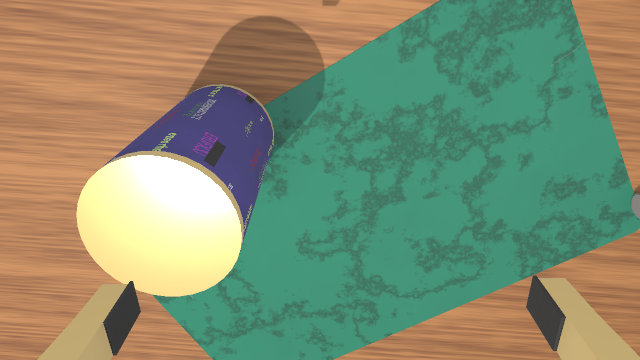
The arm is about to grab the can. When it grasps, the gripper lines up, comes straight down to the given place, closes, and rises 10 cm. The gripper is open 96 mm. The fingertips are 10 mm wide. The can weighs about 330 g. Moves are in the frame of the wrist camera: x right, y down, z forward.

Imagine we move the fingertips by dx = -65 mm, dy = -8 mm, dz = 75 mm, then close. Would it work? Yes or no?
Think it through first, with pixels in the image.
Open fingertips: (58, 228) and (286, 224)
Their height above the table: 116 mm
Way in: clear.
The fingers overlap it by 6 mm from their tips.
Width at the pads: 65 mm
Once gripped, the pads press on it head-on.
Weight: about 330 g
Center of mass: (199, 171), 2 mm horizontally from the middle of where it's gripped
The pads can hold that.
Answer: Yes

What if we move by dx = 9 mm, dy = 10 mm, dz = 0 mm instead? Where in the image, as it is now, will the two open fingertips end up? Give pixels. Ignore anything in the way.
(173, 334) and (565, 330)

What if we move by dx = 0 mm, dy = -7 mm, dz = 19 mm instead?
(165, 256) and (497, 251)
